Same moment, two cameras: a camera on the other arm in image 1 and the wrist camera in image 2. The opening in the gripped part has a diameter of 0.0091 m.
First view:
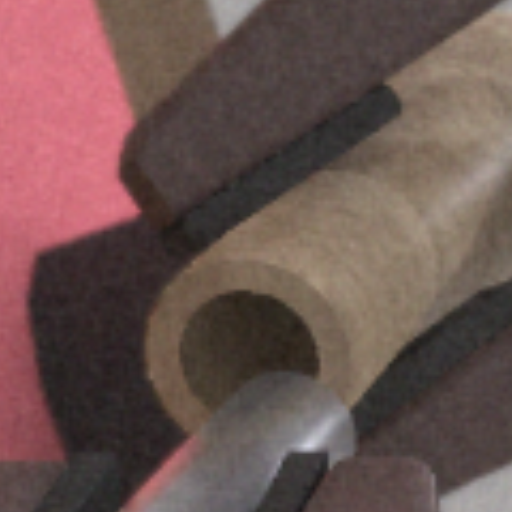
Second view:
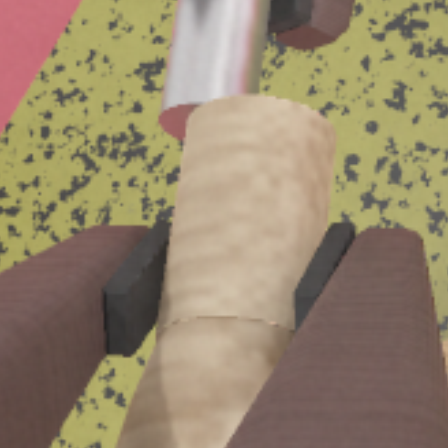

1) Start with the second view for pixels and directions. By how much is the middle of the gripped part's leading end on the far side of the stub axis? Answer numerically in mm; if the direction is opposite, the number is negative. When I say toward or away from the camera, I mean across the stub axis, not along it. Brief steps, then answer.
The second view: leading end at (263,128), stub at (206,125)
The first view: leading end at (249,359), stub at (288,437)
Let g be the gap along the axis, d the offset away from the second view's camera, and s the offset to the right in the second view
s ≈ 5.2 mm
In the second view it looks -0.5 mm out along the axis: 0.89 g + 0.45 d - 0.01 s = -0.5
In the first view it looks 2.2 mm out along the axis: 0.43 g - 0.9 d + 0.03 s = 2.2
Solving: g = 0.5 mm, d = -2.0 mm
=> -2.0
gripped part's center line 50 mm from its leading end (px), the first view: (438,168)
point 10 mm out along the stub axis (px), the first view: (331,388)
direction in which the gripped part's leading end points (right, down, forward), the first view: [-0.08, 0.28, -0.96]
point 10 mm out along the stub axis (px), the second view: (192,222)
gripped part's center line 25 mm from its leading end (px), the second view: (230,380)
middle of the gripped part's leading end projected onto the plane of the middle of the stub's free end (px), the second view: (263,123)
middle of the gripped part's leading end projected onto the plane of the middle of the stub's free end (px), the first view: (246,361)
